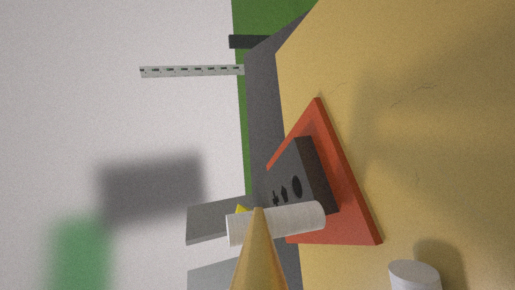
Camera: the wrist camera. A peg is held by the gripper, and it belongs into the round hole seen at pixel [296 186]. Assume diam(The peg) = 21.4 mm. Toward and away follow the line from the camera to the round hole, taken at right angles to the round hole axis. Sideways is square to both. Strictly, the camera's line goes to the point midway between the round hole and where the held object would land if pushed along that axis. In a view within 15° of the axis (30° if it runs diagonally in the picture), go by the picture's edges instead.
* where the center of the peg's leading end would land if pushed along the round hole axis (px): [320, 213]
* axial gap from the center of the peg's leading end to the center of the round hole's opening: 2 mm
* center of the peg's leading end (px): [317, 214]
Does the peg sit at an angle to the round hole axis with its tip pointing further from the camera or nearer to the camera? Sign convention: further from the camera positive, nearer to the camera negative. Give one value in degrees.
-1
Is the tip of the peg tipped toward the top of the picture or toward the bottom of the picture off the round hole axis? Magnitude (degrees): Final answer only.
down, 3 deg
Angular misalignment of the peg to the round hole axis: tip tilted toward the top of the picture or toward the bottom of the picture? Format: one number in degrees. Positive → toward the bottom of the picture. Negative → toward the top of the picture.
3
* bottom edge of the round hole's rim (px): [299, 198]
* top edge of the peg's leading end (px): [314, 200]
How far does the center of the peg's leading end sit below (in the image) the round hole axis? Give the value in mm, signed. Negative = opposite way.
26
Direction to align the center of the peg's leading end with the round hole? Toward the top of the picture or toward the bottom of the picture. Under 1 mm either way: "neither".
up
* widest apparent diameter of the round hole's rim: 24 px
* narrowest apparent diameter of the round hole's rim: 10 px
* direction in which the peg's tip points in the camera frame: [0.97, -0.08, 0.24]
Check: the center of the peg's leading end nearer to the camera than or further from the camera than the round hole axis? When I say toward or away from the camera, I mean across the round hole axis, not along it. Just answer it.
nearer
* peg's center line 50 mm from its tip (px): [256, 225]
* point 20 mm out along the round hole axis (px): [276, 190]
